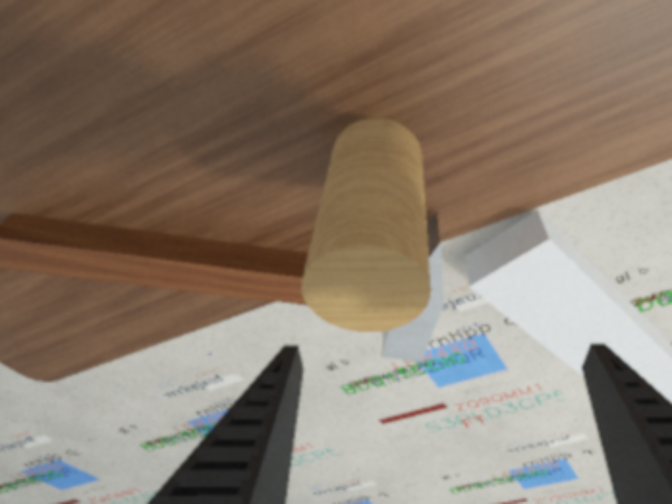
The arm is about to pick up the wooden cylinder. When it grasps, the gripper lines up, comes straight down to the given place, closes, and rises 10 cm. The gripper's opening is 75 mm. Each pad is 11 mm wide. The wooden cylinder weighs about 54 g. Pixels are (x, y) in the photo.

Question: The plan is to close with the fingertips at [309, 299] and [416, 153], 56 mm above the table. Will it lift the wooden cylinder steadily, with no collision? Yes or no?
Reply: Yes
